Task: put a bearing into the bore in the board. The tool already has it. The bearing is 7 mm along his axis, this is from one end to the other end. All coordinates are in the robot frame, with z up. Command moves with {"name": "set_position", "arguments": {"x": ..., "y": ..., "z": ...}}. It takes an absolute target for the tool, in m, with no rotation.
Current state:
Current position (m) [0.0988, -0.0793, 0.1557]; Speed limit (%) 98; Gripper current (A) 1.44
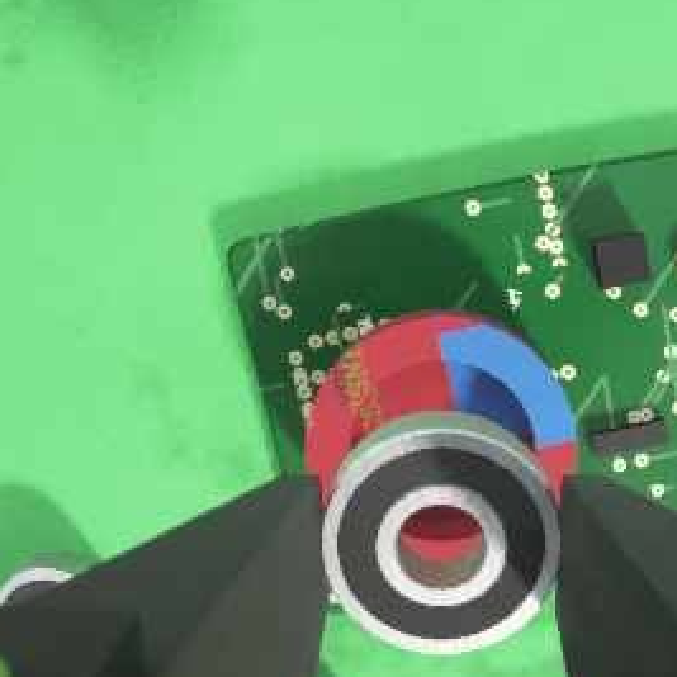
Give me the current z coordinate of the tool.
0.1557 m
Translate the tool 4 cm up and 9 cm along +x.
{"name": "set_position", "arguments": {"x": 0.1888, "y": -0.0793, "z": 0.1957}}
